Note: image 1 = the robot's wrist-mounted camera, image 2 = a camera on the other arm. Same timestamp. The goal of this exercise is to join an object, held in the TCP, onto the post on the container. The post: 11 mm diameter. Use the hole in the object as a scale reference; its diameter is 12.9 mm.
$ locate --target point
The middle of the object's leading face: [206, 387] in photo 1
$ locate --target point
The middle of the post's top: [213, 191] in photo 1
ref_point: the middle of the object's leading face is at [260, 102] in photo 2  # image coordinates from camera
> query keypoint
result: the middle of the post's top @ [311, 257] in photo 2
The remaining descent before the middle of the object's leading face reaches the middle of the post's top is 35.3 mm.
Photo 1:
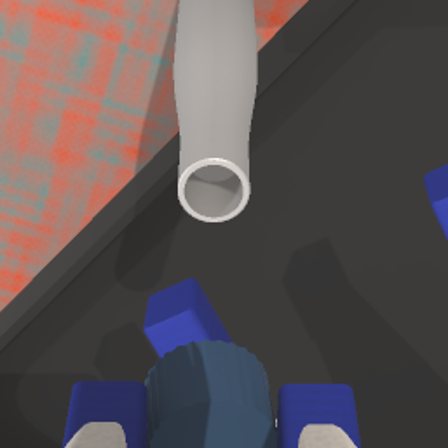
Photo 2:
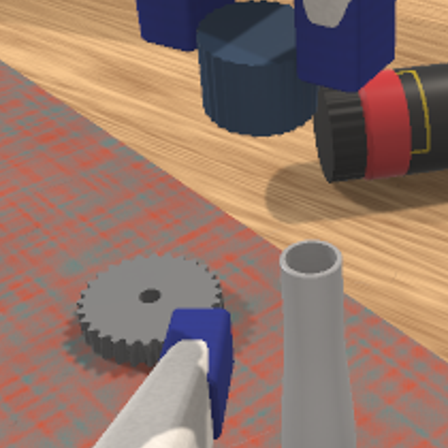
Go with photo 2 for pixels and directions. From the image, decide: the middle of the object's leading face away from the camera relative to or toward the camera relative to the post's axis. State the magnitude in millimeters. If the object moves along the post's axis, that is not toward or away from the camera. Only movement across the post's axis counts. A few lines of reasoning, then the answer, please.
Photo 2: leading end at [260, 102], post at [311, 257]
Photo 1: leading end at [206, 387], post at [213, 191]
Let g be the gap along the axis, d the offset away from photo 2's camera, and s the offset to the right in photo 2
s ≈ -6.5 mm
In photo 2 it looks 22.7 mm out along the axis: 0.79 g + 0.61 d + 0.01 s = 22.7
In photo 1 it looks 25.9 mm out along the axis: 0.46 g - 0.74 d - 0.49 s = 25.9
Solving: g = 35.5 mm, d = -8.6 mm
Answer: Toward, 8.6 mm

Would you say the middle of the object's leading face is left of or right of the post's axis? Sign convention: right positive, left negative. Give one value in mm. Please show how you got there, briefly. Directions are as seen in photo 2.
Leading end at [260, 102], post at [311, 257]
Gap along the axis ≈ 35.3 mm
Pushed straight on, it lands at [274, 291]
Its miss has a component of 38.1 px left
Scale that way ≈ 5.87 px/mm
Offset = 38.1 / 5.87 = 6.5 mm
Answer: -6.5

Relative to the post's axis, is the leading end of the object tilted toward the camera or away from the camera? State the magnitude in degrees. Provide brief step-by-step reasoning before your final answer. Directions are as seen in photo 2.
Leading end at [260, 102]
10 mm back along its center line: [258, 41]
If it were straight, that would be at [255, 36]
The difference has a component of 4.0 px toward the camera
At about 3.12 px/mm, that's 4.0 / 3.12 = 1.3 mm
Its back end leans asin(1.3 / 10) = 7° that way, so its leading end points away from the camera
Answer: Away, 7°
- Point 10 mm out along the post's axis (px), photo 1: [213, 223]
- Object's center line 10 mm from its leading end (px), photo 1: [212, 439]
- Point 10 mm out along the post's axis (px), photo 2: [309, 210]
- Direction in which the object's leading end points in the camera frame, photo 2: [-0.04, 0.70, 0.72]
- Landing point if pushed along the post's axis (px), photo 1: [208, 252]
